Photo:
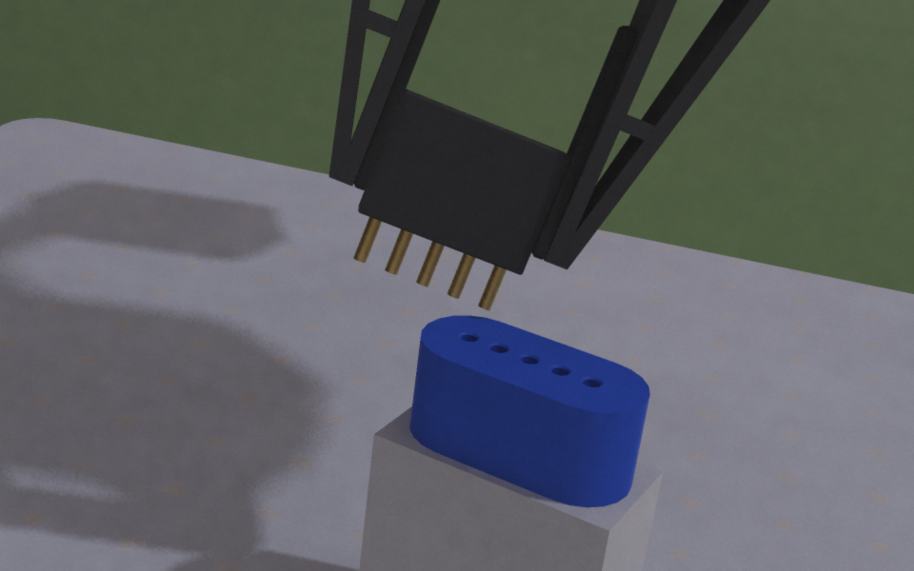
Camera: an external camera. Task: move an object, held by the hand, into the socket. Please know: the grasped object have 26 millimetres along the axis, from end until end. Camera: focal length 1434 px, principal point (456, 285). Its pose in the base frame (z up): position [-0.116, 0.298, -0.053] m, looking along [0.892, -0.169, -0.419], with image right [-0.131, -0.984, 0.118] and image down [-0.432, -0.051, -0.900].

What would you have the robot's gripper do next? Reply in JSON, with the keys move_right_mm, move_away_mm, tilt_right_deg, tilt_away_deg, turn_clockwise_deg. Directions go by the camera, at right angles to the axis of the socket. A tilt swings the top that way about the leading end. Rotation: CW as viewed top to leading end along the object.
{"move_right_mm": 17.3, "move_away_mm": -11.4, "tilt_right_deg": -14, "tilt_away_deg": -16, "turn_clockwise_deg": 29}

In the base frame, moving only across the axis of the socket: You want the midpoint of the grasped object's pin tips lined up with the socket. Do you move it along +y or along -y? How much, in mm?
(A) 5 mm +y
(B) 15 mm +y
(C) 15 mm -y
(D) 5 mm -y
C

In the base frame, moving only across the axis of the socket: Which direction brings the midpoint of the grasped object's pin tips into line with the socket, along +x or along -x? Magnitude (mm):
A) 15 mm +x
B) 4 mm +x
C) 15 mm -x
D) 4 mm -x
C

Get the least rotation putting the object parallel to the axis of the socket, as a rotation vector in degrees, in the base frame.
[-17, -12, 0]

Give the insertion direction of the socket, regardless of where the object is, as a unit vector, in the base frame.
[0.00, 0.00, -1.00]
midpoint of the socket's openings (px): (529, 358)
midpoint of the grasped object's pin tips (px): (422, 284)
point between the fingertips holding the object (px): (448, 220)
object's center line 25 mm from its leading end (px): (483, 130)
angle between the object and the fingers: 0°
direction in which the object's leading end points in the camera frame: [-0.37, 0.92, 0.16]
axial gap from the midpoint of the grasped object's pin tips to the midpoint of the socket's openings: 4 mm
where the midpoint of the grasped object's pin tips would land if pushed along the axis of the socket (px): (419, 309)
